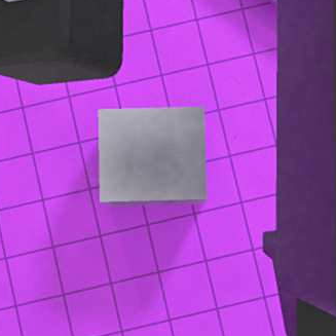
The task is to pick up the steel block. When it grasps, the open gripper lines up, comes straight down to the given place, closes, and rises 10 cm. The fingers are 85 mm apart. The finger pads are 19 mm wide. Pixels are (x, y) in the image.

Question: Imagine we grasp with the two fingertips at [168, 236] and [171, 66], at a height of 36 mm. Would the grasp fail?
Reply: No.
